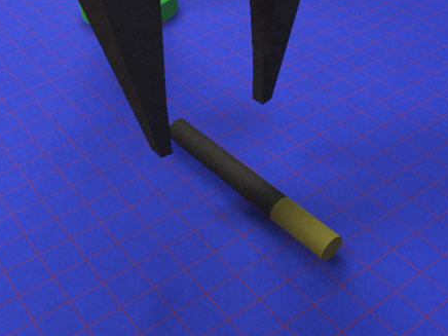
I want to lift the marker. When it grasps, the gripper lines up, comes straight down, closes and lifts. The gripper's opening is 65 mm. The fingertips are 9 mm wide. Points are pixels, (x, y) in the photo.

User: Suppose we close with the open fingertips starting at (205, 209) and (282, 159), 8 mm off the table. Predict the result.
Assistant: It's held firmly, and lifts cleanly.
